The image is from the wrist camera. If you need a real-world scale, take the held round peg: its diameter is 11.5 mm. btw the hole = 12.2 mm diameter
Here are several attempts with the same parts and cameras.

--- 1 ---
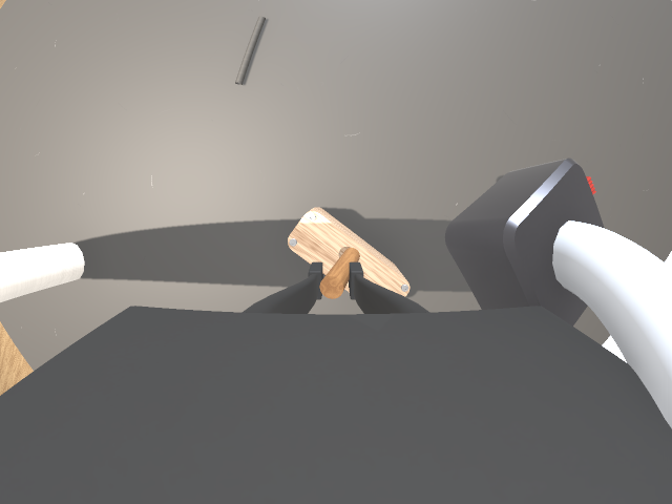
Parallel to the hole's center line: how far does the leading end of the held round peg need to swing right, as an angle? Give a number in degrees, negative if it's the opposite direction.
-11
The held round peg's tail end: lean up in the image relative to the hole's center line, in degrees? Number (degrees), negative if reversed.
-1
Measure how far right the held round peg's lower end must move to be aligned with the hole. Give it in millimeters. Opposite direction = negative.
-2.6

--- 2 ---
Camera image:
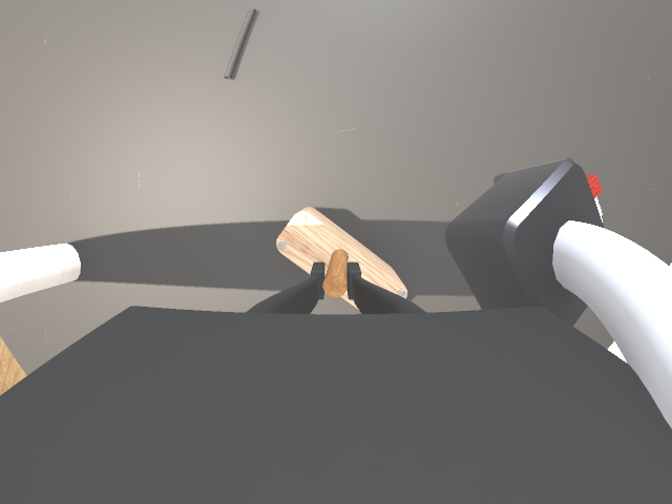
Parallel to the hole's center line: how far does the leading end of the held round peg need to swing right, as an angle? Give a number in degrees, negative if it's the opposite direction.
-2
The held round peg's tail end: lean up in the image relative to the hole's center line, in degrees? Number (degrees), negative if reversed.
2
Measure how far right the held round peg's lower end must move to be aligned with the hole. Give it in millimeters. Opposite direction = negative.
0.3

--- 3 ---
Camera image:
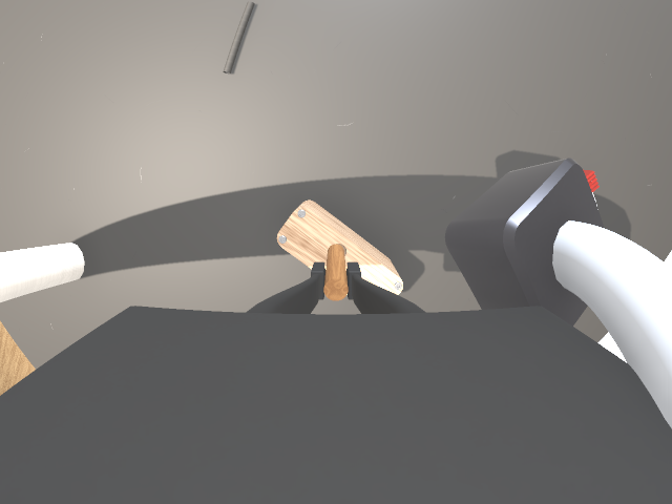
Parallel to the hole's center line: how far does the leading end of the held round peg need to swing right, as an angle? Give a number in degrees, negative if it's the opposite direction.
0
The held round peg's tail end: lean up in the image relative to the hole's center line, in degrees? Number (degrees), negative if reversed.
0
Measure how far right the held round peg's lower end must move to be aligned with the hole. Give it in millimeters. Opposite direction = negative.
1.6

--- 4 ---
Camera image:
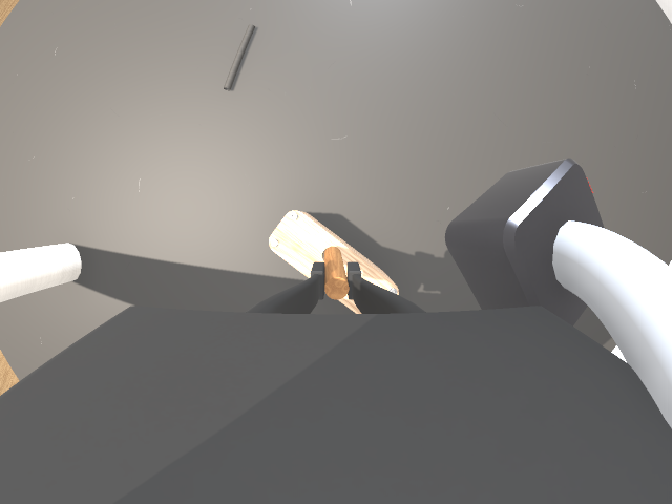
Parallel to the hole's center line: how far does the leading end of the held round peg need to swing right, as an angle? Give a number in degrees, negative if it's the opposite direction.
2
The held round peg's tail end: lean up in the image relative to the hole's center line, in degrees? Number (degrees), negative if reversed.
-7
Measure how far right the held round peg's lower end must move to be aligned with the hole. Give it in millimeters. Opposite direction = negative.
-1.5

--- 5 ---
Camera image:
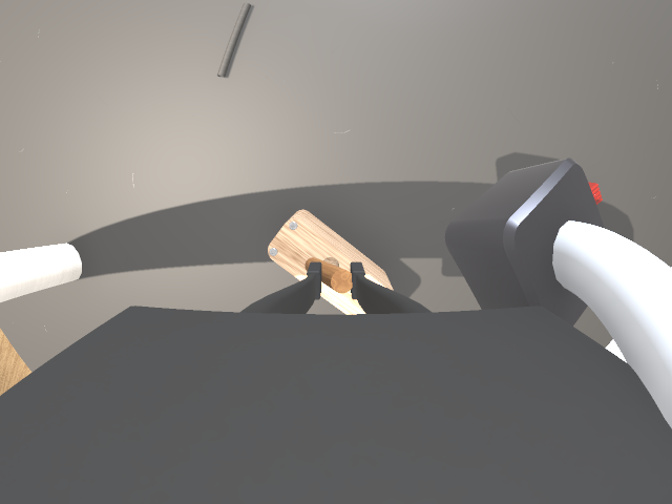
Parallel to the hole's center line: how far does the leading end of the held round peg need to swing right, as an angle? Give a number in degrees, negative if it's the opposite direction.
14
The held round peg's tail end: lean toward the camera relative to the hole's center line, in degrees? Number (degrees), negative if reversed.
13
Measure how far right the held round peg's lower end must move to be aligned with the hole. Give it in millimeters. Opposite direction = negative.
11.8

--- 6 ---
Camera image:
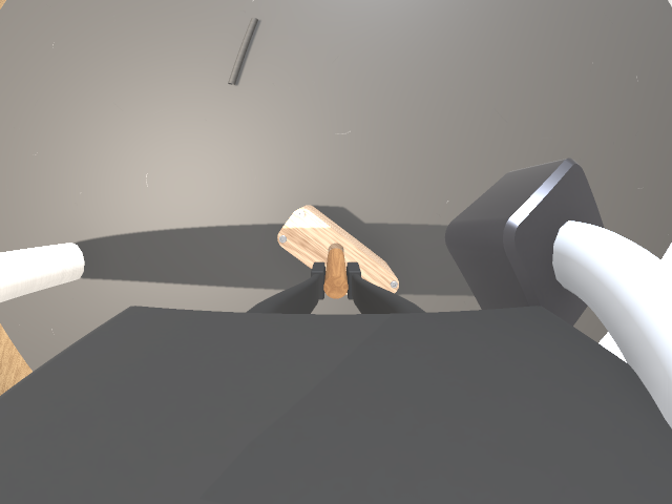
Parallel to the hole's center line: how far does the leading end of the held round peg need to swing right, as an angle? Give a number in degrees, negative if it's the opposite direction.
0
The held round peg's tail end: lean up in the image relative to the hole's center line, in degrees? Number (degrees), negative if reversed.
0
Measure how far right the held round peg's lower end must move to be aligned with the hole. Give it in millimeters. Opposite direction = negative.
0.1

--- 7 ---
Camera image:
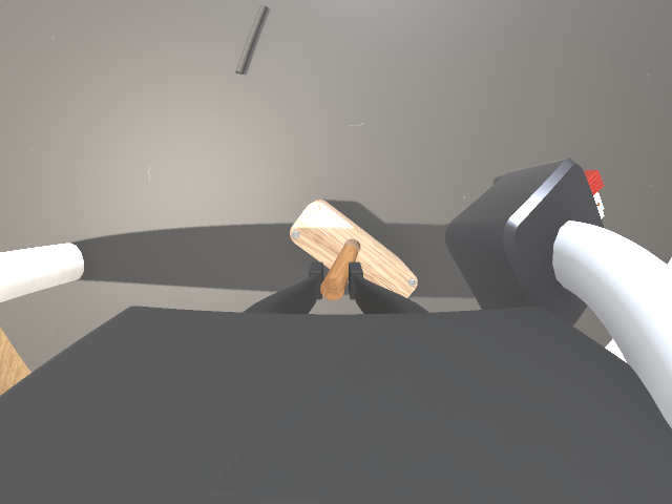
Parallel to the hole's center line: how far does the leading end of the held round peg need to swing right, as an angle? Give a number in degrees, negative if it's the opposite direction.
-9
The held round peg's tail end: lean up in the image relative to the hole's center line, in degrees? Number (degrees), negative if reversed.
-3
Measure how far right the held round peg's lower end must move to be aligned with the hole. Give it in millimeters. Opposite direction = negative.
2.1

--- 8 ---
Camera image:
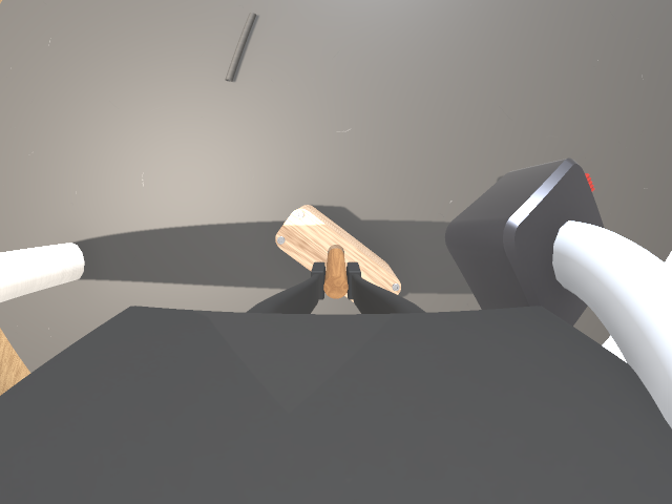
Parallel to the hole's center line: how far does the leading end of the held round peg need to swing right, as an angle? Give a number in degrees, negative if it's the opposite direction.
0
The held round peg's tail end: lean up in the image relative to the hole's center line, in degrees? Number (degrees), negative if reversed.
0
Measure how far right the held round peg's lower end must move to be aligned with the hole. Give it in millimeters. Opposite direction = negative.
0.0
